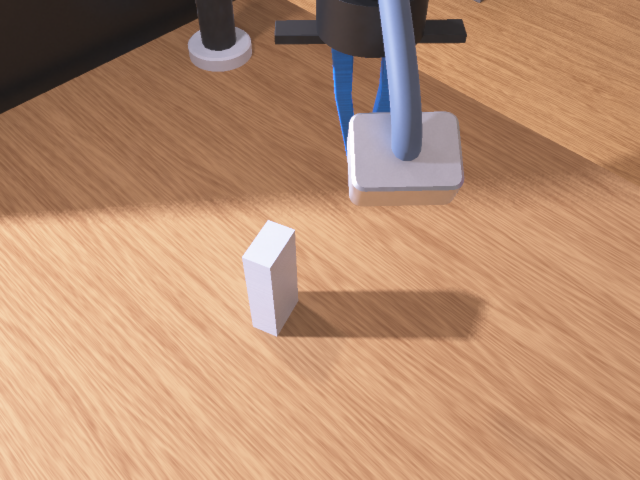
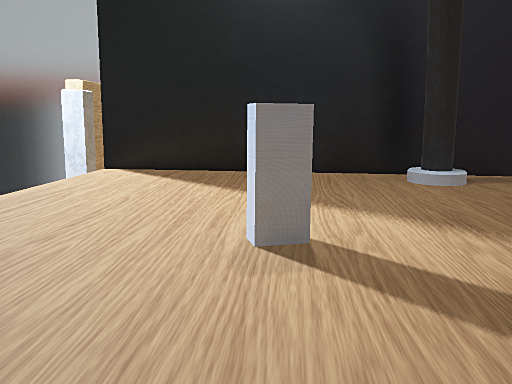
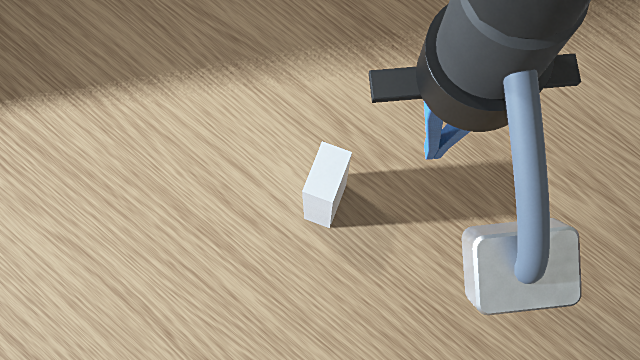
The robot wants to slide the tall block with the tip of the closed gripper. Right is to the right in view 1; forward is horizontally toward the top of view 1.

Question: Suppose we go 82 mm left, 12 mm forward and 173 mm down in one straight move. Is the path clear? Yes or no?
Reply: No
